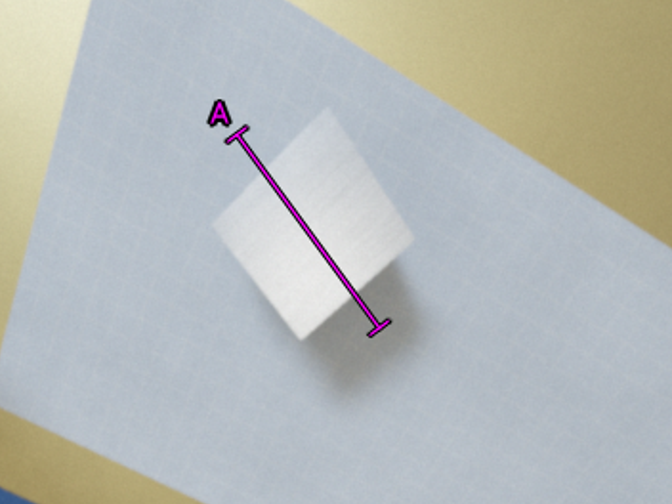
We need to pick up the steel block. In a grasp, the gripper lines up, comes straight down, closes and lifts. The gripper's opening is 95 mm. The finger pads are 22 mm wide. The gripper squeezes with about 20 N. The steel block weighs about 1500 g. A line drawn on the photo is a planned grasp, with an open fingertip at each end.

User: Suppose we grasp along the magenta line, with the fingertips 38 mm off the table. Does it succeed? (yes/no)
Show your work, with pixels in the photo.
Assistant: Open fingertips: (236, 134) and (379, 327)
Way in: clear.
The fingers overlap it by 19 mm from their tips.
Width at the pads: 55 mm
Once gripped, the pads press on it head-on.
Weight: about 1500 g
Center of mass: (313, 240), 0 mm horizontally from the middle of where it's gripped
The pads can hold that.
Answer: yes
